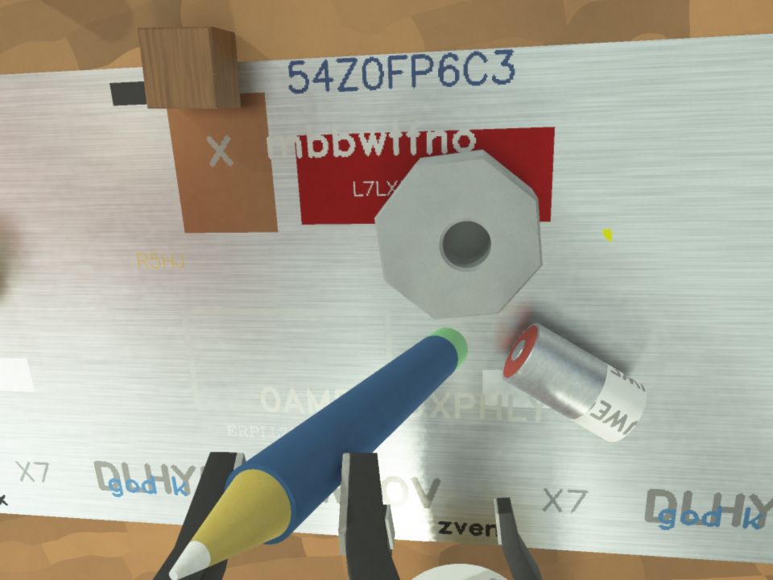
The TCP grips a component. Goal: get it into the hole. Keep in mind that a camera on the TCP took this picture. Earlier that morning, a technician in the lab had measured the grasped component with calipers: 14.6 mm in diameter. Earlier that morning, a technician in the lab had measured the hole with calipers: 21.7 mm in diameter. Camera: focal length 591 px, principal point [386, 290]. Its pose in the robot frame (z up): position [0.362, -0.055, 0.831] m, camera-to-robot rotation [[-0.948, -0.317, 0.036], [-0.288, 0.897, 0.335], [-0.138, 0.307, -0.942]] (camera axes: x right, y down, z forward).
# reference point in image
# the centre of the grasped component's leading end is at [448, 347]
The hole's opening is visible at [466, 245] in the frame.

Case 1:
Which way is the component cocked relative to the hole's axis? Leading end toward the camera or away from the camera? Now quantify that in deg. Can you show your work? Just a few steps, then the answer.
Leading end at [448, 347]
50 mm back along its center line: [395, 391]
If it were straight, that would be at [440, 422]
The difference has a component of 22.3 px toward the camera
At about 3.31 px/mm, that's 22.3 / 3.31 = 6.7 mm
Its tail end leans asin(6.7 / 50) = 8° that way, so its leading end points away from the camera
Answer: Away, 8 deg
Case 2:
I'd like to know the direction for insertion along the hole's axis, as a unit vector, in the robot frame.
[0.00, 0.00, -1.00]
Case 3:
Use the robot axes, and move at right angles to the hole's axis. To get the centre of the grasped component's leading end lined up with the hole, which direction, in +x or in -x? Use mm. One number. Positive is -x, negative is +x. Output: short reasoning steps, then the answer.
Move right ≈ 4.2 mm, along [-0.97, -0.26, 0.00]
Move away from the camera ≈ -19.5 mm, along [-0.26, 0.97, 0.00]
x: 4.2 × -0.97 + -19.5 × -0.26 = 1.0 mm
Answer: -1.0
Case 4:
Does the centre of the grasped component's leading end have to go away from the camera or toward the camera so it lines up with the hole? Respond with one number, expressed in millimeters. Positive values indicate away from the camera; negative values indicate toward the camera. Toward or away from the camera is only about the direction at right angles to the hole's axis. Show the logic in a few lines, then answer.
Leading end at [448, 347], hole at [466, 245]
Gap along the axis ≈ 70.6 mm
Pushed straight in, it lands at [454, 286]
Its miss has a component of 41.5 px away from the camera
Scale that way ≈ 2.13 px/mm
Offset = 41.5 / 2.13 = 19.5 mm
Answer: -19.5
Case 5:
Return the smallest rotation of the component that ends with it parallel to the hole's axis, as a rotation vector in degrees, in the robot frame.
[-4, -16, 0]
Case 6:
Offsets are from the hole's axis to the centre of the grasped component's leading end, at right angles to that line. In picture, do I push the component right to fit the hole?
Yes
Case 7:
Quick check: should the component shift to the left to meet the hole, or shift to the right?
It should shift to the right.
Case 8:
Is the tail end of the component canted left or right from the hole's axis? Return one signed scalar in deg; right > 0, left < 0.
-15
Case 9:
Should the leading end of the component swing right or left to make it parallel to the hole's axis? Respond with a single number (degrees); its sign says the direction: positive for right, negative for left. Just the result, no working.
-15
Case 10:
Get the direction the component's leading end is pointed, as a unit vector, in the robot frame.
[-0.28, 0.06, -0.96]
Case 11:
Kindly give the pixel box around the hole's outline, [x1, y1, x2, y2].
[442, 221, 491, 268]
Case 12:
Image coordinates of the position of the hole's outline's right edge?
[491, 247]
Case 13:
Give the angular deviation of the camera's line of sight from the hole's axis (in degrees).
14 deg
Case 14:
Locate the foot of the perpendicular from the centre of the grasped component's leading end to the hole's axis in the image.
[464, 295]
